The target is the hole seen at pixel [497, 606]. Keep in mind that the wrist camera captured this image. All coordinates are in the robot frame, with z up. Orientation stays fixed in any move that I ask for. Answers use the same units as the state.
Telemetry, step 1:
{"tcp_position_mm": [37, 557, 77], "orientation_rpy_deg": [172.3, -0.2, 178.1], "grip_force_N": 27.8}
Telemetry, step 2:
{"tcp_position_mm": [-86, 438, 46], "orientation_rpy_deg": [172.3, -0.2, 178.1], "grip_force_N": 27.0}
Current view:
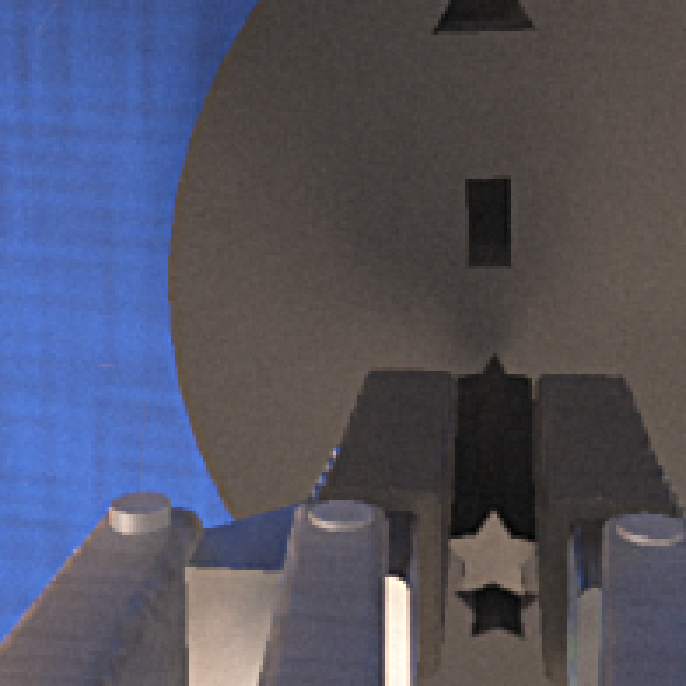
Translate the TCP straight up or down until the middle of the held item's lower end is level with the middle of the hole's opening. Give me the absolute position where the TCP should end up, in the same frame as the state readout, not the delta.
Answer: [-86, 438, 39]
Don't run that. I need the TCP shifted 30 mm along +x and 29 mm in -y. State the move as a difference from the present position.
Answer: [30, -29, 0]
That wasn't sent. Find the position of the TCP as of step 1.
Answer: [37, 557, 77]
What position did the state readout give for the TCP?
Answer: [-86, 438, 46]
